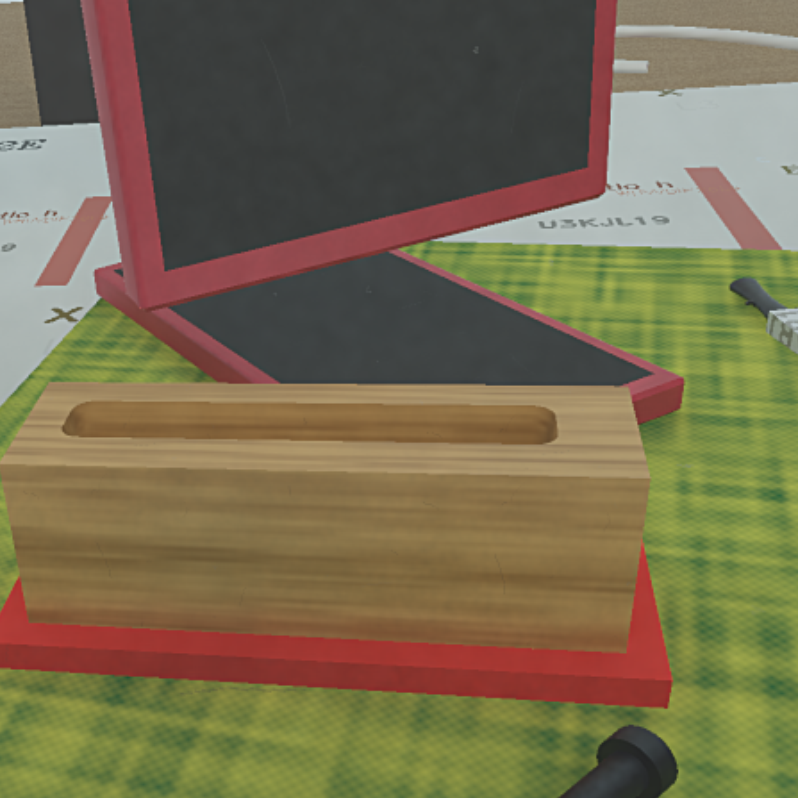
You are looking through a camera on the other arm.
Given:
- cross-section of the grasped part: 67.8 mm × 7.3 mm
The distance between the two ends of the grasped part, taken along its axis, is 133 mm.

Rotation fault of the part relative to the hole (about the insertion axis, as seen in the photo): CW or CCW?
CCW
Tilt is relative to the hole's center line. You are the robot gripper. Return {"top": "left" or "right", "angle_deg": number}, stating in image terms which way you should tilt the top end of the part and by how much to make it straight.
{"top": "right", "angle_deg": 2}
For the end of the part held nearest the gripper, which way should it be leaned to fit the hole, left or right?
right
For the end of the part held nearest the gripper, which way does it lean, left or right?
left
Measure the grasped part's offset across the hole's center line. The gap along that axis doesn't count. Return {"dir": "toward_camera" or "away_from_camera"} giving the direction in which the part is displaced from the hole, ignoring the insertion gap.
{"dir": "toward_camera"}
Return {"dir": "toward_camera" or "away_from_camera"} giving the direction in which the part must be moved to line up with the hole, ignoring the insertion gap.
{"dir": "away_from_camera"}
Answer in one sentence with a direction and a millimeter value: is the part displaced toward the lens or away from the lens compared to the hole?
It is displaced 1.4 mm toward the lens.
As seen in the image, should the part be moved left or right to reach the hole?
Left
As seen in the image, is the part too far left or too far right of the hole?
Too far right
